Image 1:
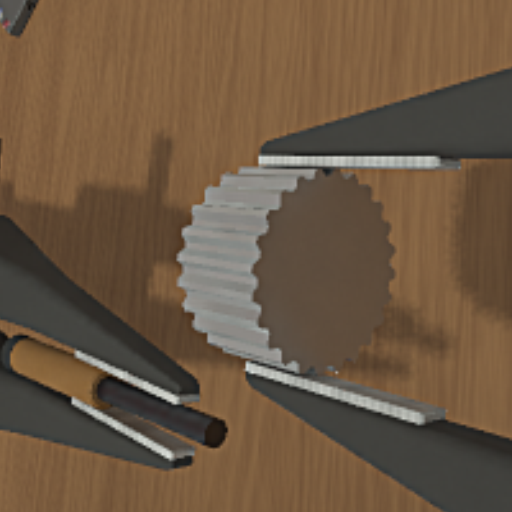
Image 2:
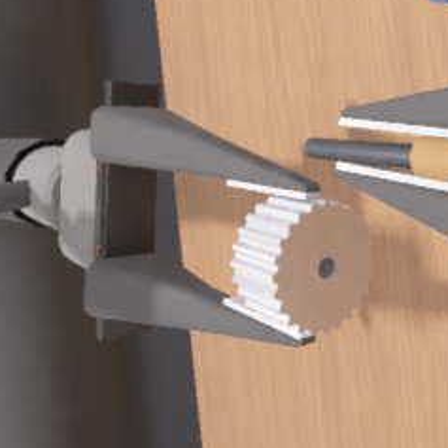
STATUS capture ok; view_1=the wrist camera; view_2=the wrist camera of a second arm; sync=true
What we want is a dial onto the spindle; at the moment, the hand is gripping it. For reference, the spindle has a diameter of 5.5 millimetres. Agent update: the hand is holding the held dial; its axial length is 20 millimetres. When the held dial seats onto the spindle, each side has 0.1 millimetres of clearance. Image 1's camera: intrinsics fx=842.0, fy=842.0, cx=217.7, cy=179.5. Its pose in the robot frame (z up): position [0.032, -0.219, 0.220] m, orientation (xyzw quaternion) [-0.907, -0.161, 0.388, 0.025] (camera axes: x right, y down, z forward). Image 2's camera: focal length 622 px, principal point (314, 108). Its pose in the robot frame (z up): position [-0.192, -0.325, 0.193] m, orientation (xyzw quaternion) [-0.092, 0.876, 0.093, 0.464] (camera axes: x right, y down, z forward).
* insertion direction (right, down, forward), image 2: [0.63, 0.00, -0.78]
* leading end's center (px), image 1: (252, 260)
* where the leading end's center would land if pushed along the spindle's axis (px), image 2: (327, 267)
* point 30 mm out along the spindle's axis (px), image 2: (249, 142)
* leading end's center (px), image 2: (326, 267)
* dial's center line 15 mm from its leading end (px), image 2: (292, 257)
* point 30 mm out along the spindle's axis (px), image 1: (337, 483)
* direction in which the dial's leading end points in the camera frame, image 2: [0.63, 0.00, -0.78]
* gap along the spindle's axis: 0.2 mm
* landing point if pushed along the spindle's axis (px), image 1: (252, 260)
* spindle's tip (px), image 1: (215, 433)

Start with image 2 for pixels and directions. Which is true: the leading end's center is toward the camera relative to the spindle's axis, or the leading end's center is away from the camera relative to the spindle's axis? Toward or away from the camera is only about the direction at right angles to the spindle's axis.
away

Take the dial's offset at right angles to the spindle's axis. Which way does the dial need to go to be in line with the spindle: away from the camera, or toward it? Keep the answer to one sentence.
It needs to go toward the camera.
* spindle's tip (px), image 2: (312, 147)
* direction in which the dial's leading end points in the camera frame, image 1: [-0.63, -0.02, 0.77]
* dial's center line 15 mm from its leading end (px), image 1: (309, 268)
